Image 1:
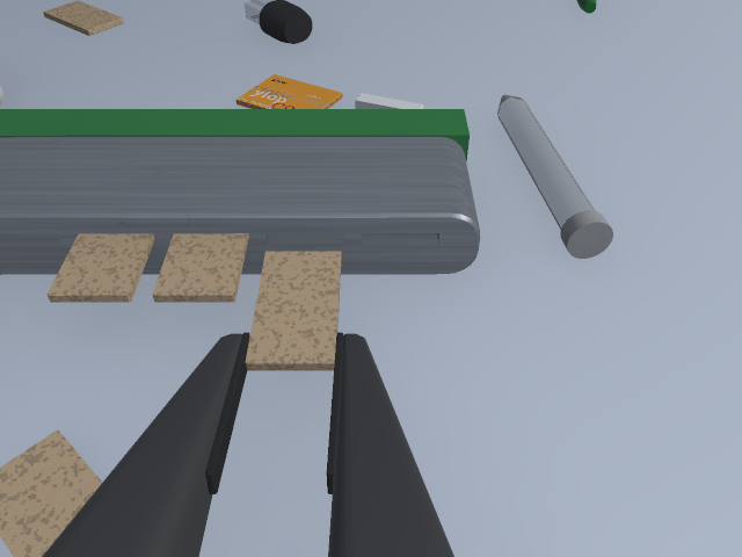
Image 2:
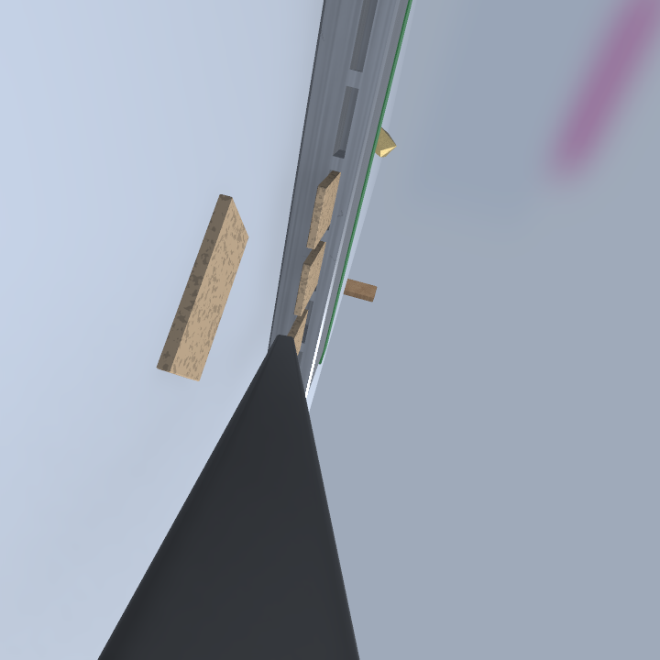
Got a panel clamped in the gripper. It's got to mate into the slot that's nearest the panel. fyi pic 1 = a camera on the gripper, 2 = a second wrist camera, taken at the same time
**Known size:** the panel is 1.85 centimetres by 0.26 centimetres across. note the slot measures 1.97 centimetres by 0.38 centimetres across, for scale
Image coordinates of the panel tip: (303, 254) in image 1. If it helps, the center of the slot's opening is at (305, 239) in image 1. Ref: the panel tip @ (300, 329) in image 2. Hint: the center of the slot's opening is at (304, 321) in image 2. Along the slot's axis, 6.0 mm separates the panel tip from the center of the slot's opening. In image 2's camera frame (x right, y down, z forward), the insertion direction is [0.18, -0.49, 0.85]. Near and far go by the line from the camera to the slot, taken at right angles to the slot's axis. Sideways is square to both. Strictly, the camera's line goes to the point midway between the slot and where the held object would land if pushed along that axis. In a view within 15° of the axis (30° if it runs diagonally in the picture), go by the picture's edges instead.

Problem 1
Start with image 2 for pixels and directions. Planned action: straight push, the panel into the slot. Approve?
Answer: Yes. It's lined up and straight, so push it straight in.
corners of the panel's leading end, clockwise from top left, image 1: (265, 250), (341, 250), (341, 258), (266, 258)
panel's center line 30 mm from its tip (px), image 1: (293, 347)
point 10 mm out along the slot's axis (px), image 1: (302, 265)
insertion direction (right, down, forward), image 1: [0.00, -0.68, 0.73]
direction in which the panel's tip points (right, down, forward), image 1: [0.00, -0.68, 0.73]
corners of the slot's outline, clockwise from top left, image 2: (304, 298), (313, 301), (304, 343), (295, 341)
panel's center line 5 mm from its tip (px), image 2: (297, 336)
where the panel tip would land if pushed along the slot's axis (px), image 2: (304, 321)
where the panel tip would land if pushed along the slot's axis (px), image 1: (305, 239)
